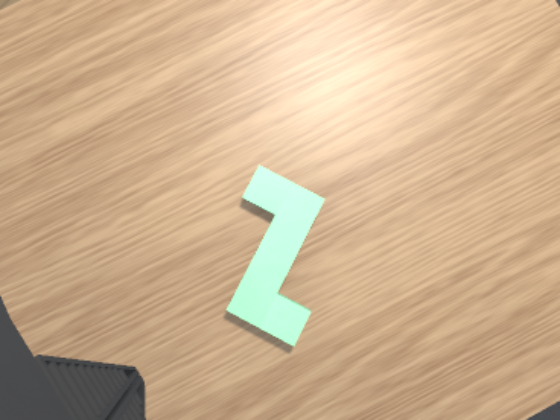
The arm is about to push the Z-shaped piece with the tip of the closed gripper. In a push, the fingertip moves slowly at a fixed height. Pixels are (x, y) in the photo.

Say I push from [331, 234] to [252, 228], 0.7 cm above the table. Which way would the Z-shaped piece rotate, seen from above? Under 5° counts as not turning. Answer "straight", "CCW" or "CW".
CCW
